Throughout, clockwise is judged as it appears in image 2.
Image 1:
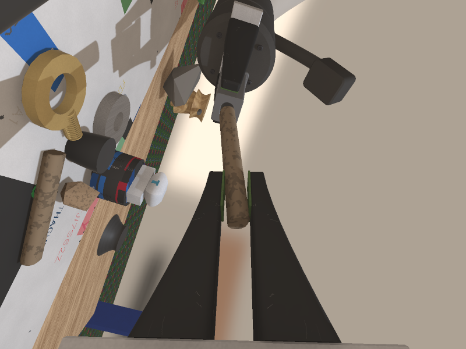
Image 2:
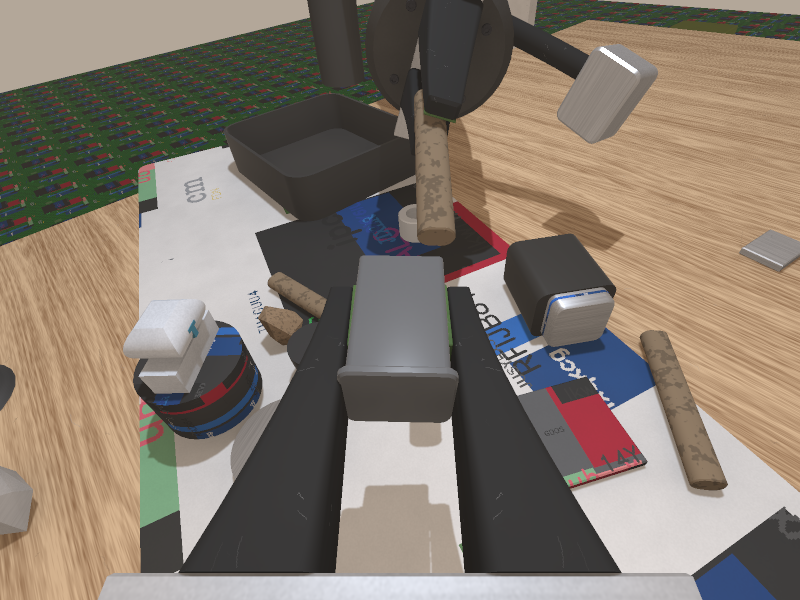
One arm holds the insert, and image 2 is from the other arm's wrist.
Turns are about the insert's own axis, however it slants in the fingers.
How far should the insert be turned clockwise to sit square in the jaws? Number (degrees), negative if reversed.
+12.0

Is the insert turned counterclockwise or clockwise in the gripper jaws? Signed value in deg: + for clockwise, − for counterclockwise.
-12.0
